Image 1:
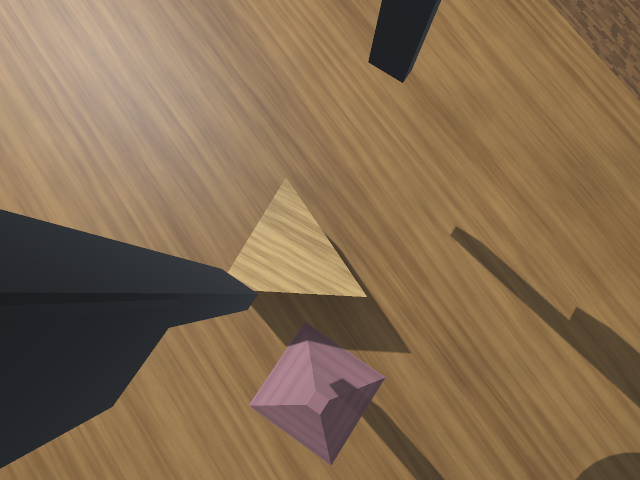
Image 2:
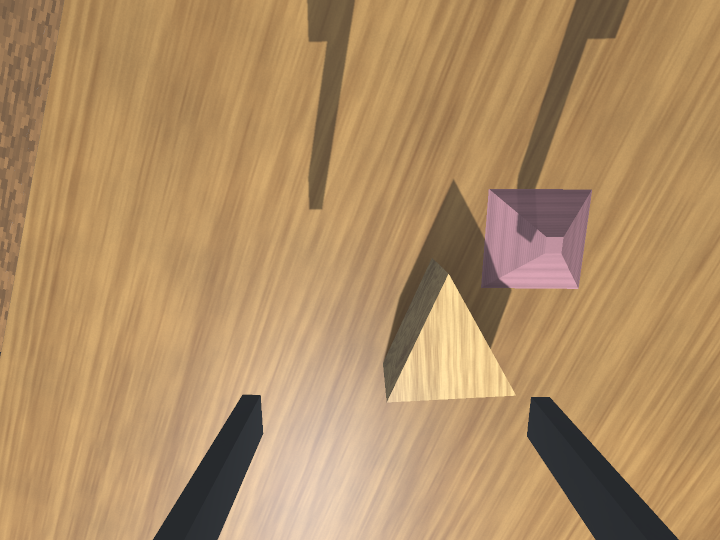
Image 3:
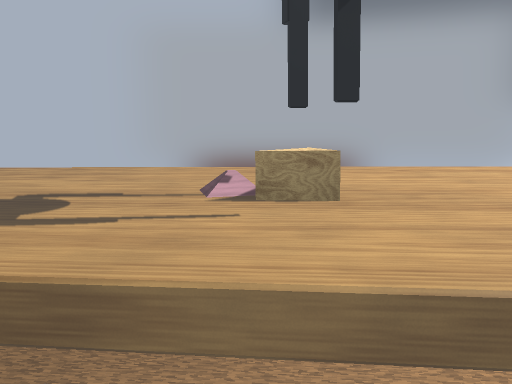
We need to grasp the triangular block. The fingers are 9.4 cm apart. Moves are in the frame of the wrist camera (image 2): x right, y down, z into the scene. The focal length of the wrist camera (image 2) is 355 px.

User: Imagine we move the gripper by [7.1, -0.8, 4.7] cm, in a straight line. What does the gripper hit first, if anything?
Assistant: The triangular block
